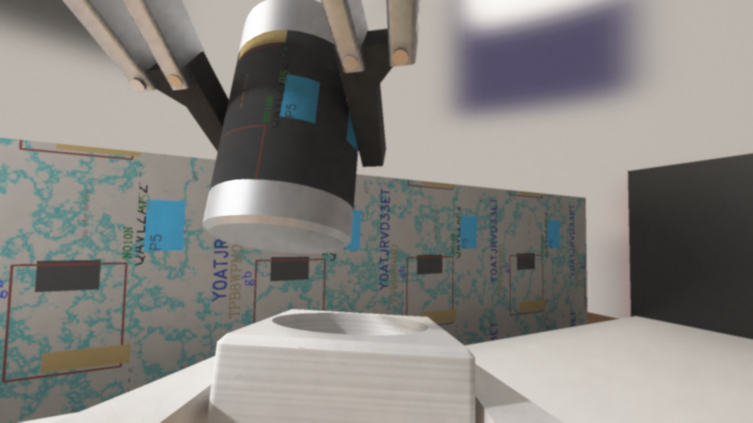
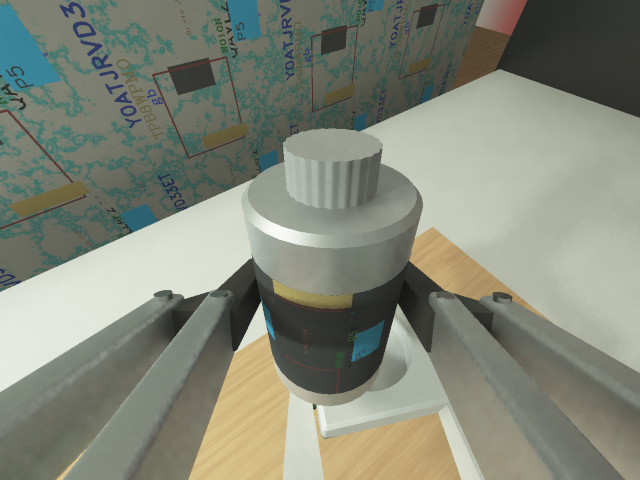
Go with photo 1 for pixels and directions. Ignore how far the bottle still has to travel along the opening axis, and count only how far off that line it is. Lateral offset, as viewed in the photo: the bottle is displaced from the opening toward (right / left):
Left
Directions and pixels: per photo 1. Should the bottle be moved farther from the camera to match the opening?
Yes
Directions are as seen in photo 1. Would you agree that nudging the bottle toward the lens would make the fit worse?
Yes
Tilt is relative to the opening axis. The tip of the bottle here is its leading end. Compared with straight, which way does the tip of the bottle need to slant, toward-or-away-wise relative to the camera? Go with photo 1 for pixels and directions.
Away from the camera
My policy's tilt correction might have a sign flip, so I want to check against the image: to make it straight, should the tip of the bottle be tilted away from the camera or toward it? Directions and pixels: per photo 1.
The tip should be tilted away from the camera.
